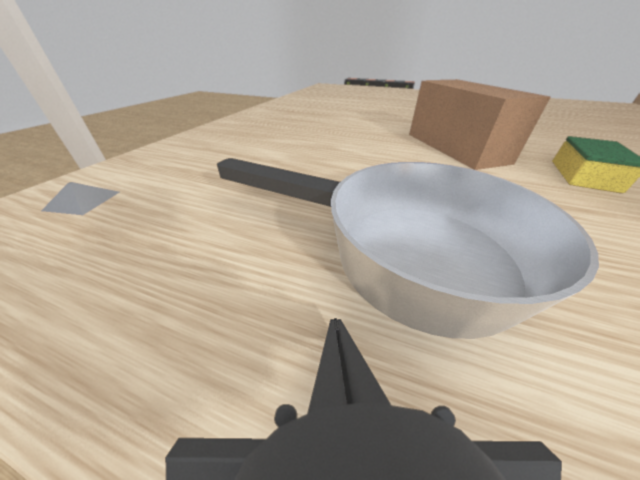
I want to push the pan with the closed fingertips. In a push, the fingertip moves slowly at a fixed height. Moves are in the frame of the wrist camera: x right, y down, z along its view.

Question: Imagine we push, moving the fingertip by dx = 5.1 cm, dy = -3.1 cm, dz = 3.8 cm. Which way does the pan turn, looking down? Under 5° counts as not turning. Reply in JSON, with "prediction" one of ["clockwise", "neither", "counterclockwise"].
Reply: {"prediction": "neither"}

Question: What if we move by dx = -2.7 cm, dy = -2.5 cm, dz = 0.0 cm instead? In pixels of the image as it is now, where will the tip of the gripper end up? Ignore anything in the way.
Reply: (291, 289)
